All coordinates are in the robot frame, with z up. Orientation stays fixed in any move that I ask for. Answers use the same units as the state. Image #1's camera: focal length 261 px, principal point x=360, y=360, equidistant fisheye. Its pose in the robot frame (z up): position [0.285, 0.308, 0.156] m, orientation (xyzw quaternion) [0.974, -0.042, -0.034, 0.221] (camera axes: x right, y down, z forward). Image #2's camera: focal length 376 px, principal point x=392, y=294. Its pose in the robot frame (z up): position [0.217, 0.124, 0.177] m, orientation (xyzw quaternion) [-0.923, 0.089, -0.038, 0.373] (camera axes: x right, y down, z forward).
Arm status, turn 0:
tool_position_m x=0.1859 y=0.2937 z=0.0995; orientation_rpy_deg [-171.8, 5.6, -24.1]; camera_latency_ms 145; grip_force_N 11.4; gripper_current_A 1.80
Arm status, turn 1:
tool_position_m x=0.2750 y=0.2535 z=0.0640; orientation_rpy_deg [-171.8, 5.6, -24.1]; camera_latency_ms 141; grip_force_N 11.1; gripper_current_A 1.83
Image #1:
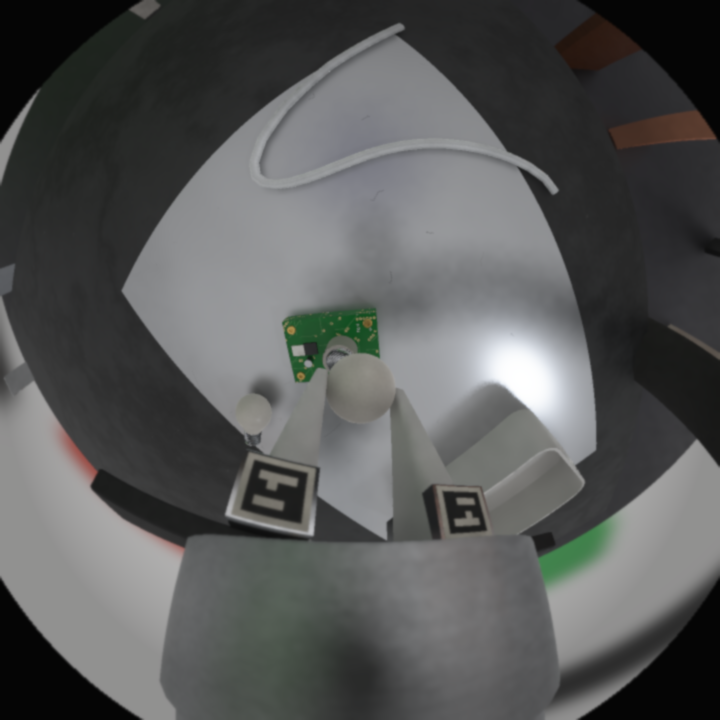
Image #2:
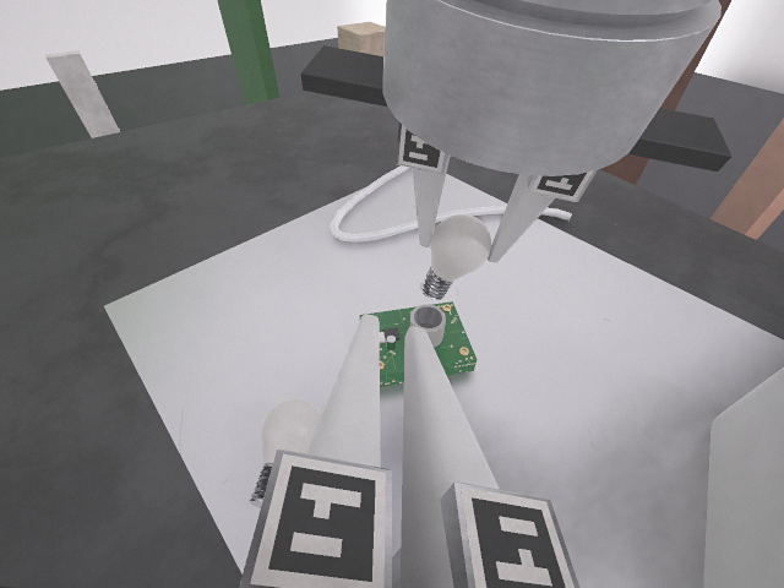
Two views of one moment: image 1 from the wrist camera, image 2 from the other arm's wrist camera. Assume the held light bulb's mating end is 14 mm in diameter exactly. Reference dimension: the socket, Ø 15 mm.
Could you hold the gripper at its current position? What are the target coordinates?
x=0.2750 y=0.2535 z=0.0640

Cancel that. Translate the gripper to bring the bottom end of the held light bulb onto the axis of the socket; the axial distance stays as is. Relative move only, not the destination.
x=-0.0026 y=-0.0063 z=0.0000
